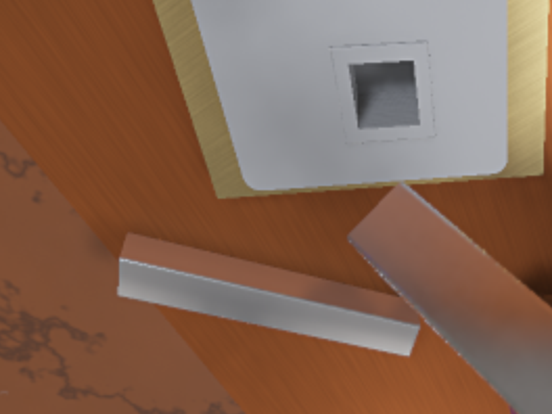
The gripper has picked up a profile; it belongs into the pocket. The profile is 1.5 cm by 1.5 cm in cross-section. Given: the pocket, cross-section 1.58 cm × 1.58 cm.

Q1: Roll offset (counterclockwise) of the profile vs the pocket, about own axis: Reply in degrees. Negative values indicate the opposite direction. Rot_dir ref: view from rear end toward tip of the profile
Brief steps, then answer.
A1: Across its tip, its midline runs from (367,261) to (422,206)
Matched to the pocket, that would run from (360,246) to (428,222)
So it's rolled about 29° counterclockwise
So: 29
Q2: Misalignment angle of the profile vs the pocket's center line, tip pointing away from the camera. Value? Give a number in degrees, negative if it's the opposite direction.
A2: 3
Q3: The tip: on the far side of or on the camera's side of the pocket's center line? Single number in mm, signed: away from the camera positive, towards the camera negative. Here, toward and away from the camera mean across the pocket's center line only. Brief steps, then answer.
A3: Tip at (395,234), pocket at (385,95)
Gap along the axis ≈ 65.1 mm
Pushed straight in, it lands at (384,83)
Its miss has a component of 12.0 px towards the camera
Scale that way ≈ 4.17 px/mm
Offset = 12.0 / 4.17 = 2.9 mm
So: -2.9
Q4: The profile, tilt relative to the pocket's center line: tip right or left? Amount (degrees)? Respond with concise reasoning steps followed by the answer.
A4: Tip at (395,234)
30 mm back along its center line: (479,312)
If it were straight, that would be at (402,334)
The difference has a component of 78.6 px right
At about 5.85 px/mm, that's 78.6 / 5.85 = 13.4 mm
Its rear end leans asin(13.4 / 30) = 27° that way, so its tip points left
So: left, 27°
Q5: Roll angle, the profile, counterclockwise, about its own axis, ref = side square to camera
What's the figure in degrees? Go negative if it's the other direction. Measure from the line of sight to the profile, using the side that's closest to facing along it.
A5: -5
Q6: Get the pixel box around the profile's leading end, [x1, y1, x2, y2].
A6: [345, 179, 441, 283]
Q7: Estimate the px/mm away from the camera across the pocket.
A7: 4.1
